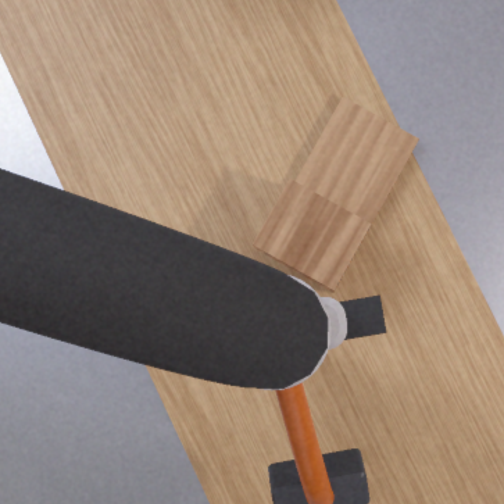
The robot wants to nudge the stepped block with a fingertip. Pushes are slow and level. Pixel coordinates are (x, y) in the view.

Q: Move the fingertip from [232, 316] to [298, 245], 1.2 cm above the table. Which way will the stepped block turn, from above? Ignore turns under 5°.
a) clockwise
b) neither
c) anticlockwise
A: b
